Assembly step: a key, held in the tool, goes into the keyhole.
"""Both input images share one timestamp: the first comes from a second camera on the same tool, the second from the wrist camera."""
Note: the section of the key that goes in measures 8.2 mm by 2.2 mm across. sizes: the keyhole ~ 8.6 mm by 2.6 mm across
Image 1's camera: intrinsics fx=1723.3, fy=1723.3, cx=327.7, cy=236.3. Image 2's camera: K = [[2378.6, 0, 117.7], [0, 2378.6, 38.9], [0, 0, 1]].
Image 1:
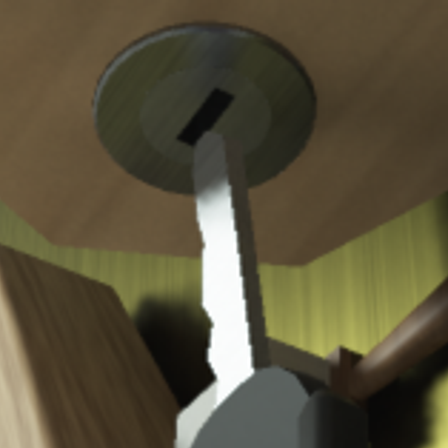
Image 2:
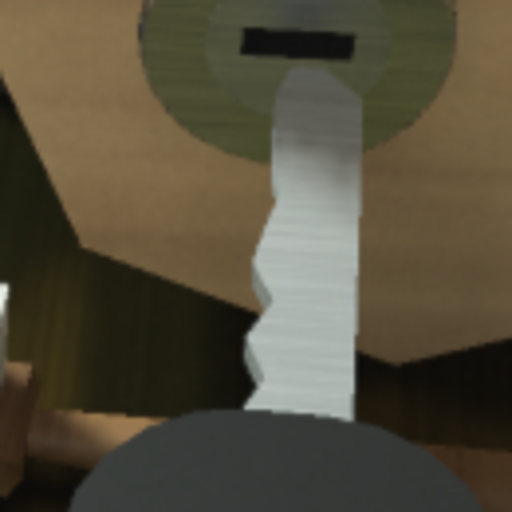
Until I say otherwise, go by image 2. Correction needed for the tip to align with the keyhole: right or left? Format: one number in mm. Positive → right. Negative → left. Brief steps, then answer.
Tip at (308, 78), keyhole at (298, 44)
Gap along the axis ≈ 4.2 mm
Pushed straight in, it lands at (305, 46)
Its miss has a component of 7.6 px right
Scale that way ≈ 13.2 px/mm
Offset = 7.6 / 13.2 = 0.6 mm
Answer: -0.6
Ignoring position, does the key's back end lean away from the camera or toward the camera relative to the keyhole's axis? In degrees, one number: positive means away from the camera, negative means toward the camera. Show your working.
Tip at (308, 78)
30 mm back along its center line: (289, 393)
If it were straight, that would be at (328, 356)
The difference has a component of 38.7 px away from the camera
At about 11.28 px/mm, that's 38.7 / 11.28 = 3.4 mm
Its back end leans asin(3.4 / 30) = 7° that way, so its tip points toward the camera
Answer: 7
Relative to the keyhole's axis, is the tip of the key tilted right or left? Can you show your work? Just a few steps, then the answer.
Tip at (308, 78)
30 mm back along its center line: (289, 393)
If it were straight, that would be at (328, 356)
The difference has a component of 41.9 px left
At about 15.46 px/mm, that's 41.9 / 15.46 = 2.7 mm
Its back end leans asin(2.7 / 30) = 5° that way, so its tip points right
Answer: right
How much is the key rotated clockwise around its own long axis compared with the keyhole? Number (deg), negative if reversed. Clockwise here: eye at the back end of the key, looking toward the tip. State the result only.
-2
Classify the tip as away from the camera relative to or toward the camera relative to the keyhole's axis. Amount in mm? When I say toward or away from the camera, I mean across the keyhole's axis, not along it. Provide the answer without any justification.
0.2 mm away
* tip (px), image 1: (210, 140)
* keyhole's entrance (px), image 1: (205, 117)
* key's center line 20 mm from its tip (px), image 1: (228, 291)
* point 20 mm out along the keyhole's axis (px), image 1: (208, 248)
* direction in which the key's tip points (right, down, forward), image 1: [-0.13, -0.79, 0.61]
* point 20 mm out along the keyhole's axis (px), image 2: (309, 212)
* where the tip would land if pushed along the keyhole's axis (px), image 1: (209, 114)
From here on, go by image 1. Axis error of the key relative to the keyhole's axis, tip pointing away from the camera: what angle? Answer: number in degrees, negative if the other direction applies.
-7
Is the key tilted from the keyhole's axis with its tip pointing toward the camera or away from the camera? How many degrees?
7° toward
